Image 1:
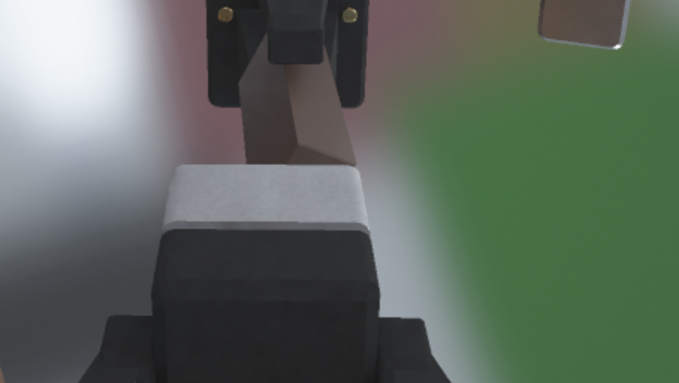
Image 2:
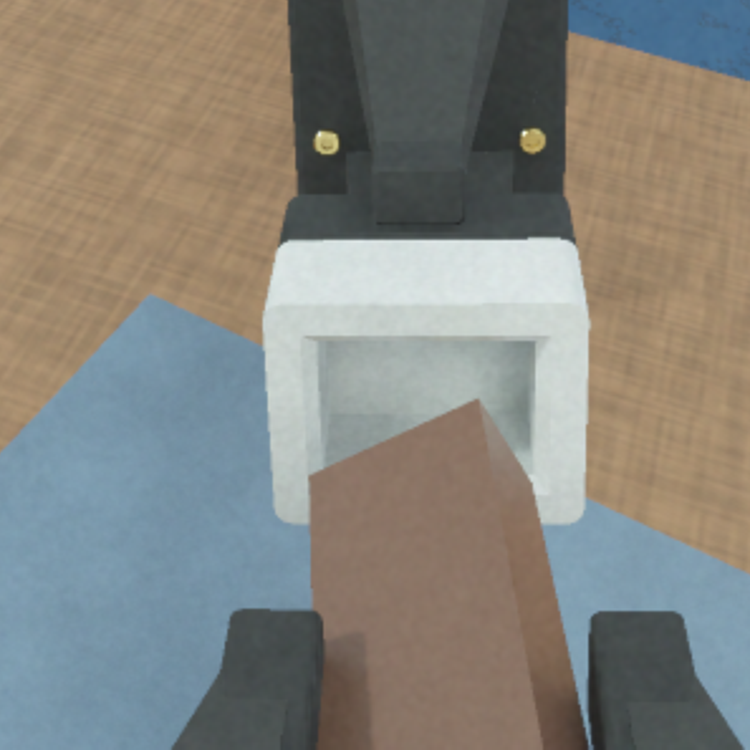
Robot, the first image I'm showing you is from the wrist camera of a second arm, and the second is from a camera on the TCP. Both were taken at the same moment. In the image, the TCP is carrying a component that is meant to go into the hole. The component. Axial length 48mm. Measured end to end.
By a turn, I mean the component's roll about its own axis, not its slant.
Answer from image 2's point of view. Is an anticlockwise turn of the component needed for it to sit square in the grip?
no
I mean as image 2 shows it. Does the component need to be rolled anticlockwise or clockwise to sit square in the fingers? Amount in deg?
clockwise, 26°
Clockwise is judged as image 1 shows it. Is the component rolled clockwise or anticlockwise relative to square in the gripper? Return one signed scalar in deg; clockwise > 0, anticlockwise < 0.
26
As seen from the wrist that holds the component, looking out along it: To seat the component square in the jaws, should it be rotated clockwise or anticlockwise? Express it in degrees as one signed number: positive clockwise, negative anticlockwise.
26
